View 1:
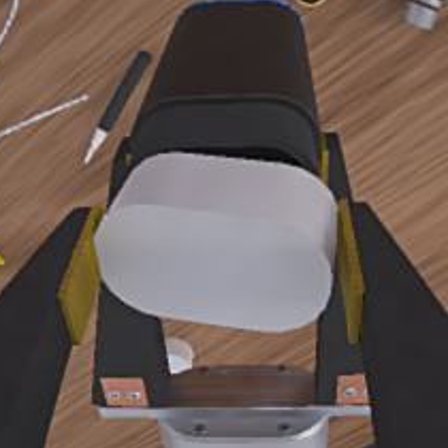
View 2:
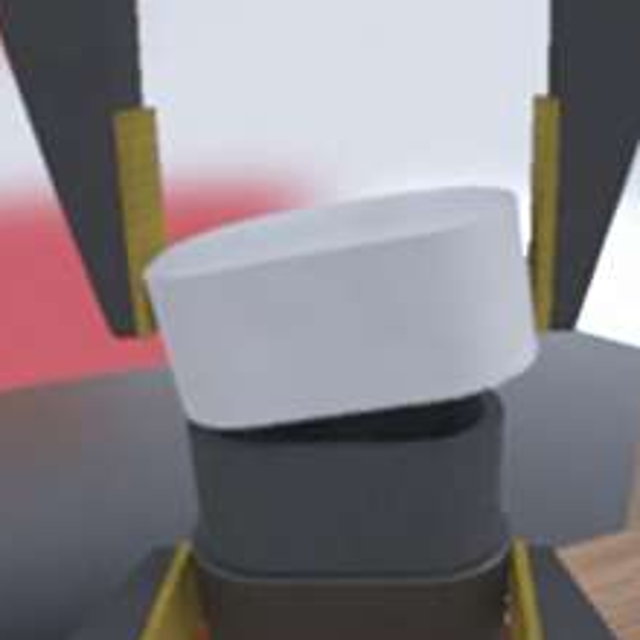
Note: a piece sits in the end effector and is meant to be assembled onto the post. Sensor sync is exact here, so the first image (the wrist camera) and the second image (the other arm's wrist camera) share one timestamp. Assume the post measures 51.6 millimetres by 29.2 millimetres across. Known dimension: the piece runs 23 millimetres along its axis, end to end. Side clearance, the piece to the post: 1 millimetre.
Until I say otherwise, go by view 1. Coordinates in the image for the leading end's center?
[229, 213]
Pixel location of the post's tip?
[221, 190]
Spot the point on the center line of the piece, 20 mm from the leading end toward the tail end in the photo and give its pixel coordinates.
[212, 262]
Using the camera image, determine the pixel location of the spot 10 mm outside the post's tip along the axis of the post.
[218, 211]
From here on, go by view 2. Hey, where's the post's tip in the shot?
[344, 407]
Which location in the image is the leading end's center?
[357, 368]
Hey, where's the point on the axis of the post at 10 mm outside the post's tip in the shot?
[342, 349]
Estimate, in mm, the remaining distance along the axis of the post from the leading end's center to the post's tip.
7.7 mm
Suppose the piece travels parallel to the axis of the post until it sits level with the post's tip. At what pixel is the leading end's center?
[359, 413]
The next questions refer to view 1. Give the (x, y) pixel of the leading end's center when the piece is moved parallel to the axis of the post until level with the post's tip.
[231, 197]
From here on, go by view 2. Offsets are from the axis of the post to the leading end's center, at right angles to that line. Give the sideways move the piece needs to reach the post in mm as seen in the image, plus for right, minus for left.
-2.3 mm
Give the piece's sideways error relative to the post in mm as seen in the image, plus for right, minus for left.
+2.3 mm
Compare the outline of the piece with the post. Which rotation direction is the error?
Clockwise
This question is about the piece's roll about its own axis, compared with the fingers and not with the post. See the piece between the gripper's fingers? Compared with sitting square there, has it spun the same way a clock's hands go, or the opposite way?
It has spun the same way as a clock's hands, by 3°.
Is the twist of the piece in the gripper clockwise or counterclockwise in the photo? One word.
clockwise
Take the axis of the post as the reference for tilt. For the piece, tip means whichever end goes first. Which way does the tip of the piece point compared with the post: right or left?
Right
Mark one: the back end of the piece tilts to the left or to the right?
left
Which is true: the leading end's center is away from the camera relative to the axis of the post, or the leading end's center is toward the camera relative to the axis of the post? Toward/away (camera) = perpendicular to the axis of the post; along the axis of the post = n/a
Toward
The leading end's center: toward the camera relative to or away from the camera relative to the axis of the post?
Toward
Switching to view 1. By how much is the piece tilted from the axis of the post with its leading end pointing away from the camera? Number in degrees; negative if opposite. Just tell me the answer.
-1
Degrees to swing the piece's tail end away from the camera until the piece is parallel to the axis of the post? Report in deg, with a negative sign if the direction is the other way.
-1
